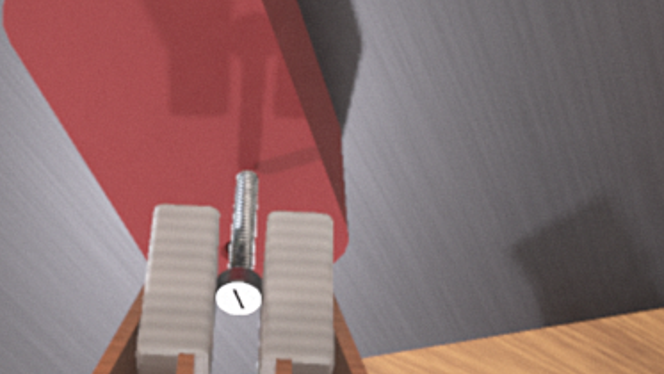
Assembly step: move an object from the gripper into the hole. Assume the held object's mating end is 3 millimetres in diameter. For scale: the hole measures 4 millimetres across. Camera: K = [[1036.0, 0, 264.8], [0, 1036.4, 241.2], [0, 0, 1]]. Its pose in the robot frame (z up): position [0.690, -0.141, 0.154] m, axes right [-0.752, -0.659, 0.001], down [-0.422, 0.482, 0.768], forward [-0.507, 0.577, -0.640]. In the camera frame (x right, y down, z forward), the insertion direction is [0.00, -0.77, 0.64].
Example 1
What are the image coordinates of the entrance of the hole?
x=238, y=251
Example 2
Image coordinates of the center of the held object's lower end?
x=247, y=178
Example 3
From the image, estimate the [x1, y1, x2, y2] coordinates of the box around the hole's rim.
[224, 242, 251, 259]
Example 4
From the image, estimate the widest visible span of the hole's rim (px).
27
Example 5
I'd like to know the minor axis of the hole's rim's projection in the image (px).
17
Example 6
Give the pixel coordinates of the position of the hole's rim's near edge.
x=238, y=242
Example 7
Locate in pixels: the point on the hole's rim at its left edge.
x=224, y=250
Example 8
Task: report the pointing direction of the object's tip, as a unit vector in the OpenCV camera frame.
[0.04, -0.68, 0.73]
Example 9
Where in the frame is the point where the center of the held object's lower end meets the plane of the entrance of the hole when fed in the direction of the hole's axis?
x=247, y=171
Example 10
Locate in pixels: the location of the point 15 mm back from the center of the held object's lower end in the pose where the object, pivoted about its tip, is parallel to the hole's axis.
x=246, y=266
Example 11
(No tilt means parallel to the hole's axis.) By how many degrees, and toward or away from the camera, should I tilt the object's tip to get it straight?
7 degrees, toward the camera.
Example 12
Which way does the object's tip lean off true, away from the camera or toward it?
Away
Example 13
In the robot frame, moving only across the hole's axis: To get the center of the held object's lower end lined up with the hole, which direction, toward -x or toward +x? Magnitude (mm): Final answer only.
10 mm -x
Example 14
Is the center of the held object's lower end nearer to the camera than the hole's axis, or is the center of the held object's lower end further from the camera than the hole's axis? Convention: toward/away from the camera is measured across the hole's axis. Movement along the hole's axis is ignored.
nearer
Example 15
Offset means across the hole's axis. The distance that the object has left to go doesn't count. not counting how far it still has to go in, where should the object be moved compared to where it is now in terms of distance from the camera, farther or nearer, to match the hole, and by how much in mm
farther, 17 mm
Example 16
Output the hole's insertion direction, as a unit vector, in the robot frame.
[0.00, 0.00, -1.00]
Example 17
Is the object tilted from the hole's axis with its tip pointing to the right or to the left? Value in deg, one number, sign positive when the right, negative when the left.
2
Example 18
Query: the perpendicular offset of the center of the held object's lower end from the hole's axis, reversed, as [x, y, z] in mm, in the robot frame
[-9.8, 13.7, 0.0]
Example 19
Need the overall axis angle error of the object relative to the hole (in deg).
7
